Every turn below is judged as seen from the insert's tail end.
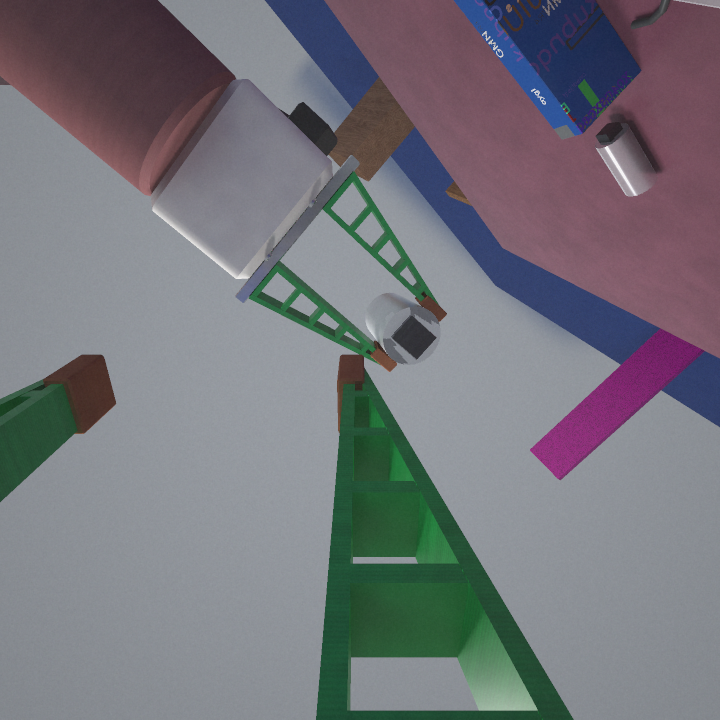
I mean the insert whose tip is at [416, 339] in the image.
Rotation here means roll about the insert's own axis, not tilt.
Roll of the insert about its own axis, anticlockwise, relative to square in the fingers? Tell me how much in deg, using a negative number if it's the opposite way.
-0.4
